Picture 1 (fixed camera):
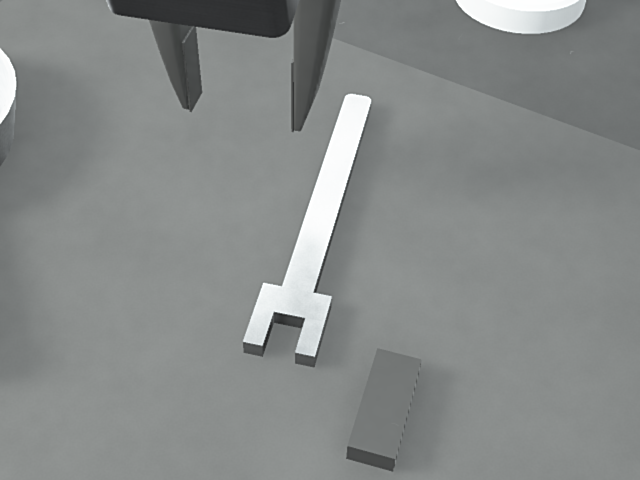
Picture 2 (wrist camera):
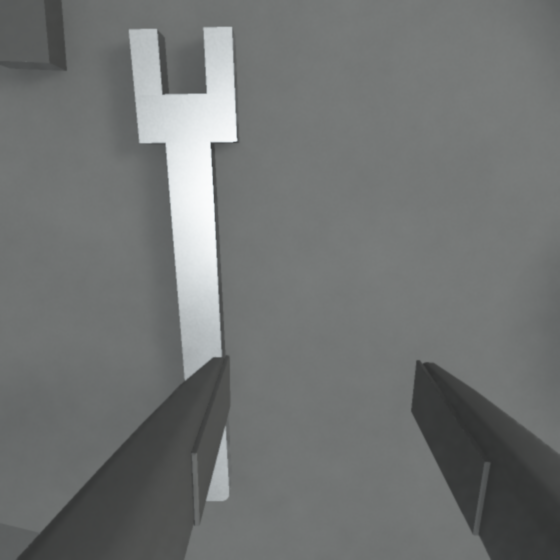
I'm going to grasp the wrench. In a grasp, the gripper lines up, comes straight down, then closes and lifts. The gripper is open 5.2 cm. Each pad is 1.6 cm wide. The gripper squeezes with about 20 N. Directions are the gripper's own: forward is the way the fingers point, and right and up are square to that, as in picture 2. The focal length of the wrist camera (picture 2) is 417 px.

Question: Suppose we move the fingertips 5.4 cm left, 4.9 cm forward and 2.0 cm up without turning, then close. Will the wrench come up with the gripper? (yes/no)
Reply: yes
